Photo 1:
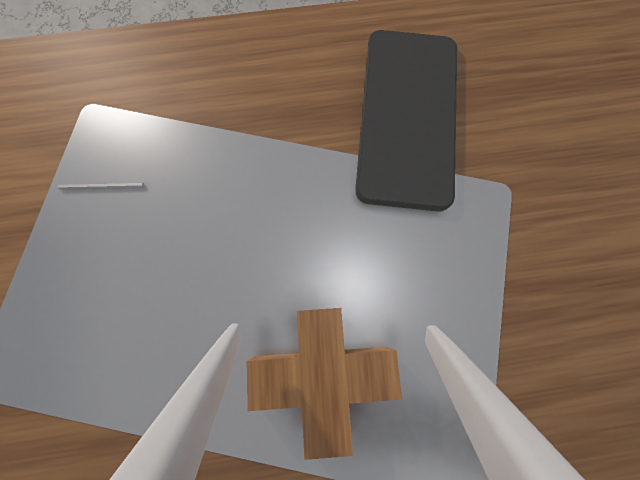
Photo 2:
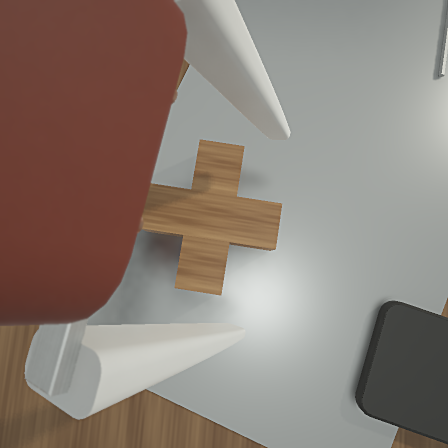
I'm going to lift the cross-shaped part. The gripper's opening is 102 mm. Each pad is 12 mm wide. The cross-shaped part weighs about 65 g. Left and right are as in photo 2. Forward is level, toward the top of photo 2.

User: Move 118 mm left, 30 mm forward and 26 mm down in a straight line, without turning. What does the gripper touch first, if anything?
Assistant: Nothing
